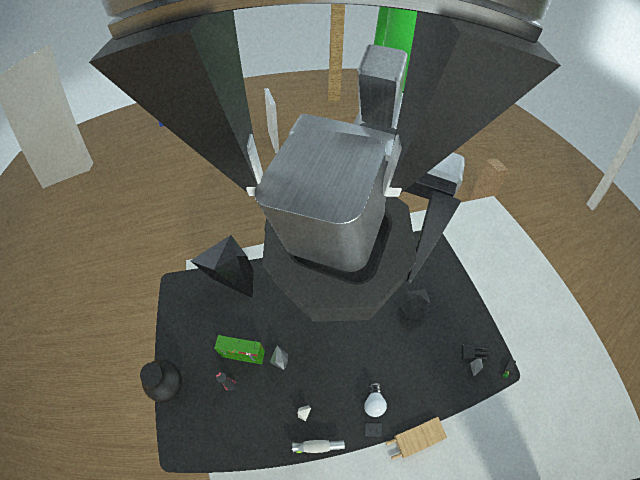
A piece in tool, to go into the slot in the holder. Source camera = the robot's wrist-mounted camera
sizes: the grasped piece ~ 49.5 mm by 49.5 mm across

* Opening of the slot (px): [341, 234]
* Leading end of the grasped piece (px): [335, 225]
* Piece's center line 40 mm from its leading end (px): [323, 179]
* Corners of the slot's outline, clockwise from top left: [318, 190], [393, 212], [367, 286], [285, 256]
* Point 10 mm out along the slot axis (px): [341, 225]
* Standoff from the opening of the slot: 9.3 mm
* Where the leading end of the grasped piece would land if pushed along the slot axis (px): [335, 232]
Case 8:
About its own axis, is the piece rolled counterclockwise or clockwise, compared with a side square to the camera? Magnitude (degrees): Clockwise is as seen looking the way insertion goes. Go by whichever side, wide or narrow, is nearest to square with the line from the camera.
Clockwise, 33°
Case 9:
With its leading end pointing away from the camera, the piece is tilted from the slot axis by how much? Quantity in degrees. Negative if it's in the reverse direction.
-3
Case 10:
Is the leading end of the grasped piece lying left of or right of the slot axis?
Left
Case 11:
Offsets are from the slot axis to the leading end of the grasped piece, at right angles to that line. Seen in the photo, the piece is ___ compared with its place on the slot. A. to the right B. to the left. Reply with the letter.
B
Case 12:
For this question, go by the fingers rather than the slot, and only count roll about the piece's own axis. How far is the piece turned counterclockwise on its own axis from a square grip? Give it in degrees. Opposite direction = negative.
-22
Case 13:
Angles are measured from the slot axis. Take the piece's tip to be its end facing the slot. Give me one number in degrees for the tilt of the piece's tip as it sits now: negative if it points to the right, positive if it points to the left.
-6°
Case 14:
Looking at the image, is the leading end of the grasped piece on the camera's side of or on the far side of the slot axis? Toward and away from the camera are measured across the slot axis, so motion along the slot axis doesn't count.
Far side
